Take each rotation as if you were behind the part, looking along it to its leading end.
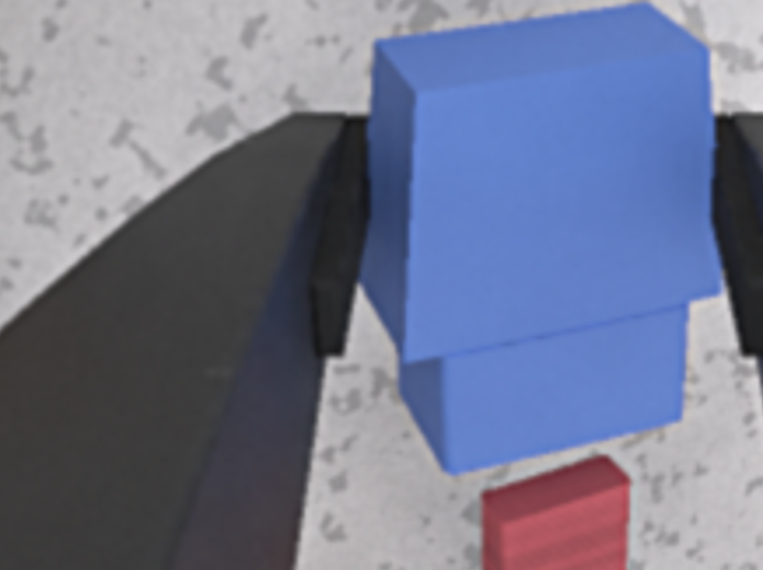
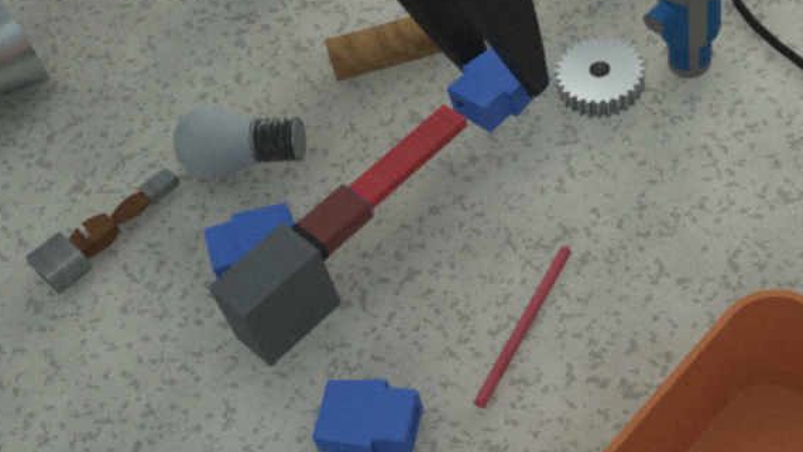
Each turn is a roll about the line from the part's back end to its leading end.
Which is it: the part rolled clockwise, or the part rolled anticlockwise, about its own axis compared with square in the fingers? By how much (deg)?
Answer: Anticlockwise, 21.3°
